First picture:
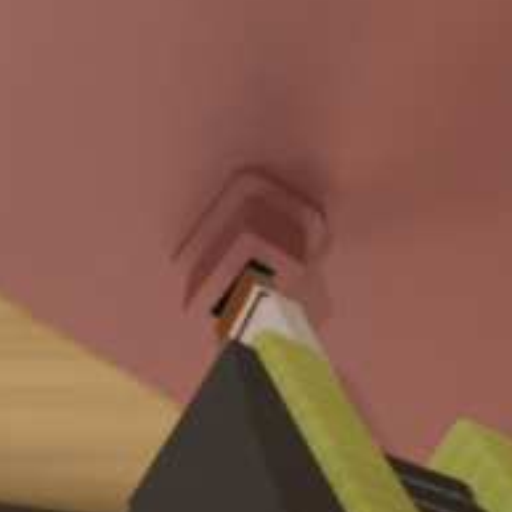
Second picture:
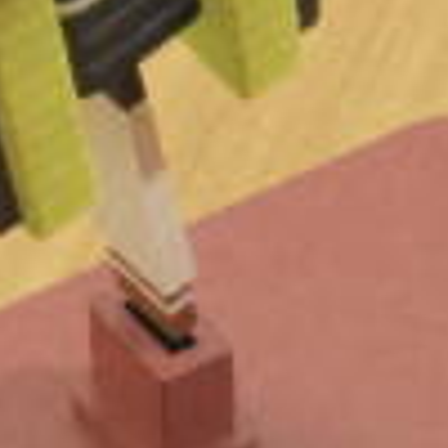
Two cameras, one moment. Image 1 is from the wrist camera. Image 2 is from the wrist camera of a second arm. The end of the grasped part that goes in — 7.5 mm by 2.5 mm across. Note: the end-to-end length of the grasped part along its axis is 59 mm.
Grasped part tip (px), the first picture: [240, 301]
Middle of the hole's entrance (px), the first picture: [242, 292]
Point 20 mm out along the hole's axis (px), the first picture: [232, 387]
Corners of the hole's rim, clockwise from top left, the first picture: [251, 256], [276, 271], [233, 327], [208, 312]
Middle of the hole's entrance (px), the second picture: [160, 323]
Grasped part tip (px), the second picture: [158, 307]
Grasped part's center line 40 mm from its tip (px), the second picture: [94, 28]
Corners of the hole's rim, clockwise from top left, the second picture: [120, 303], [149, 290], [200, 343], [170, 357]
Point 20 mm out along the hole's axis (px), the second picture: [153, 144]
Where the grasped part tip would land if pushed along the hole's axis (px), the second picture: [158, 322]
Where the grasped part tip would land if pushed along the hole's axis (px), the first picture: [241, 294]
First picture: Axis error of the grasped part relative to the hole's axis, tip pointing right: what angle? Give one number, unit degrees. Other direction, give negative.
-16
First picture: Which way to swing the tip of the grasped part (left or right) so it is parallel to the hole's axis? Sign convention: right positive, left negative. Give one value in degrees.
+16
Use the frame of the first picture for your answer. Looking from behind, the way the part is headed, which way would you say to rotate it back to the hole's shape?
Clockwise.
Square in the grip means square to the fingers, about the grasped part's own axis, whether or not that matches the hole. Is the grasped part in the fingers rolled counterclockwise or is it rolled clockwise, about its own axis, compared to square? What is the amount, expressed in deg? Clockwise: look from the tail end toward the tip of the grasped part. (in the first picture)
Counterclockwise, 4°
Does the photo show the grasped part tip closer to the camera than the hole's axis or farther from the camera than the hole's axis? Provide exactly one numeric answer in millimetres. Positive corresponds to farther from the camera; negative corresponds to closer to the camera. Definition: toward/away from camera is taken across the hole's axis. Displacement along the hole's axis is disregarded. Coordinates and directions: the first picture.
+0.2
